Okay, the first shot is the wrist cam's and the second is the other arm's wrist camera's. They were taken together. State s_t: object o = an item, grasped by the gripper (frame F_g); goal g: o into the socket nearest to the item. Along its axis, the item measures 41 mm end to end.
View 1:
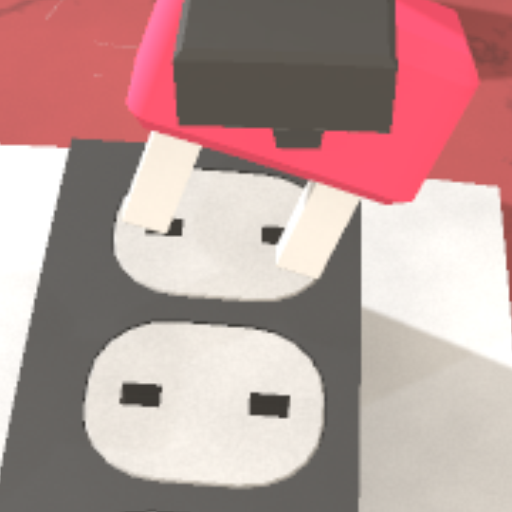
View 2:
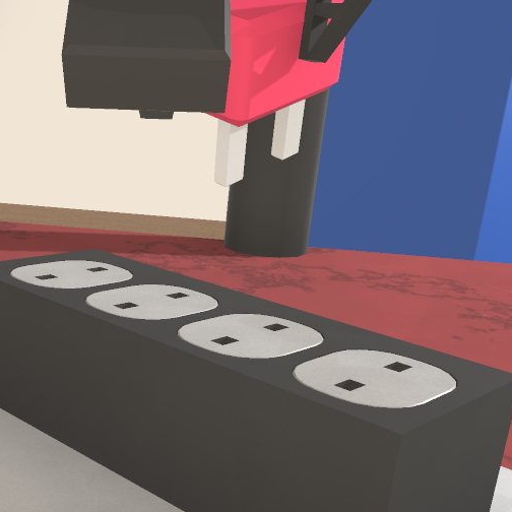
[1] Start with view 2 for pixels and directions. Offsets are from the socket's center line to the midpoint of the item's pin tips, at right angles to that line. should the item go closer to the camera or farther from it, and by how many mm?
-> closer to the camera, 1.1 mm
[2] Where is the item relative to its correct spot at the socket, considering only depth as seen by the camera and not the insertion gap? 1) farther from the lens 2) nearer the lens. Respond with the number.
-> 1
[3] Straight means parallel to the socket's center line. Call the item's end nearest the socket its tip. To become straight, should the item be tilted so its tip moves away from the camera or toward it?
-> It should be tilted so its tip moves toward the camera.
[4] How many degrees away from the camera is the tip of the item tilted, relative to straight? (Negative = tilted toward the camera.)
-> 20°
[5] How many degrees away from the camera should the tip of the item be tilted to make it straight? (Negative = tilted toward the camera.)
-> -20°
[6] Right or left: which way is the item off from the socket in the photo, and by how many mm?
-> Left, 3.4 mm
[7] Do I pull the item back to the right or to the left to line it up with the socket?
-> right
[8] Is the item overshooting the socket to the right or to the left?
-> left
